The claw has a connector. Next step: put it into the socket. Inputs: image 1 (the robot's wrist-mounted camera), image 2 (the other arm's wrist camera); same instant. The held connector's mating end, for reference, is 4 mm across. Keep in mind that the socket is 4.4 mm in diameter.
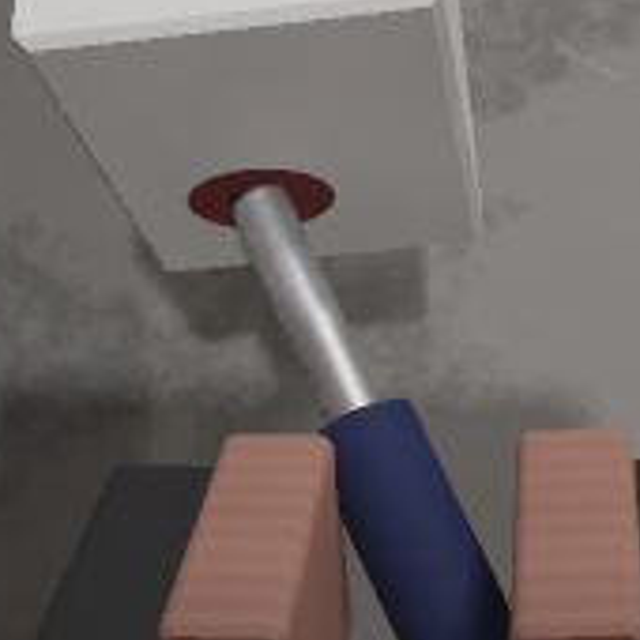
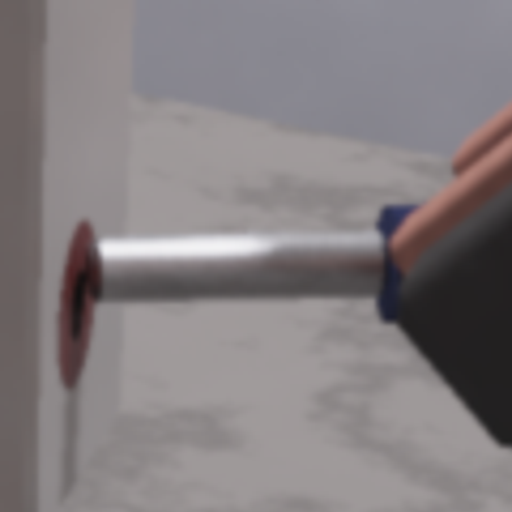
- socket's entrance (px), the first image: (261, 199)
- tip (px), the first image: (256, 194)
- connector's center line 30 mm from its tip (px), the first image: (438, 592)
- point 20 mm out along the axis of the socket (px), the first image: (275, 478)
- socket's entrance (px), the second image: (77, 305)
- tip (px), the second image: (88, 270)
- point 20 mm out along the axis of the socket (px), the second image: (411, 335)
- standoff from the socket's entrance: 1 mm
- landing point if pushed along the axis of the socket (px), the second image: (78, 269)
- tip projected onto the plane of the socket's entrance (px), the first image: (256, 186)
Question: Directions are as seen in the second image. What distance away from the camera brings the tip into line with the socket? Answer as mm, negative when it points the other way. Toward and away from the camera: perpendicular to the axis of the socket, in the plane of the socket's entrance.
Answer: 1
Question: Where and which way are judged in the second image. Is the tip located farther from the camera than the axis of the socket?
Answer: no
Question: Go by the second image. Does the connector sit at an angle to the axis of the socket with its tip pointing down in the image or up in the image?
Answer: down
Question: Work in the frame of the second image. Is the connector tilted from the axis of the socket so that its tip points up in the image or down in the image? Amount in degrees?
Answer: down, 6°
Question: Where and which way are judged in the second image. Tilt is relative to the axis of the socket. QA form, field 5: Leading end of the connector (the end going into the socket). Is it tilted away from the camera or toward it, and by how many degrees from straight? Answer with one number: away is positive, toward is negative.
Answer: -19°
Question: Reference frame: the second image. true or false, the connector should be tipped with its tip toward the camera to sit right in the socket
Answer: false
